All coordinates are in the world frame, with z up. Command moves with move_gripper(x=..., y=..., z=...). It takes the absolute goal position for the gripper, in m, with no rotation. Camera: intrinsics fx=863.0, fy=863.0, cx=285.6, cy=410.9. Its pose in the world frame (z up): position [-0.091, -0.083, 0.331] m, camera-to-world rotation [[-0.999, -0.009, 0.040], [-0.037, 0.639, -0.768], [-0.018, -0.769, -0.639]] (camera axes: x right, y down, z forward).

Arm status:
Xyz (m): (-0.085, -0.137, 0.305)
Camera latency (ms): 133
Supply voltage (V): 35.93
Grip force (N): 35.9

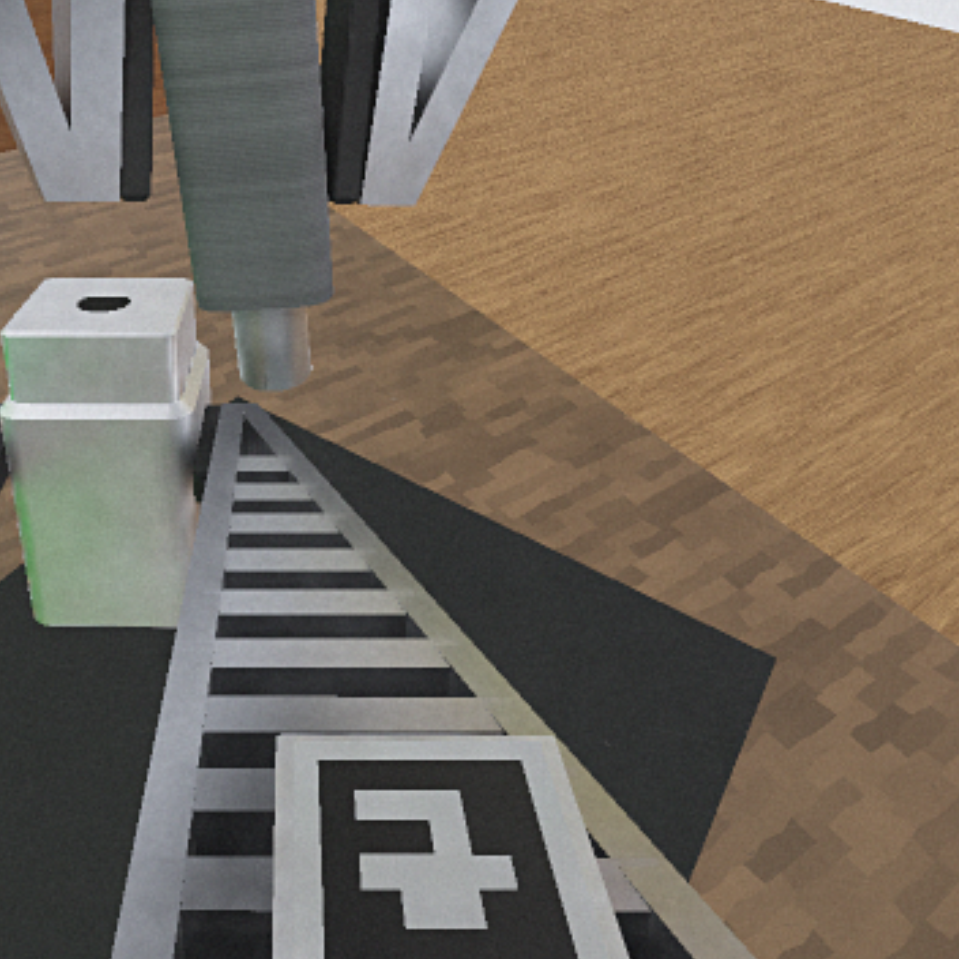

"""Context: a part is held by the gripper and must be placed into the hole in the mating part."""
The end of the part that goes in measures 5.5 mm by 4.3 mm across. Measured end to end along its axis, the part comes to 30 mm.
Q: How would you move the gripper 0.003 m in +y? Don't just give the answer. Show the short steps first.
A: Now at (-0.085, -0.137, 0.305)
Move by (0.000, 0.003, 0.000)
x: -0.085 + 0.000 = -0.085
y: -0.137 + 0.003 = -0.134
z: 0.305 + 0.000 = 0.305
=> move_gripper(x=-0.085, y=-0.134, z=0.305)
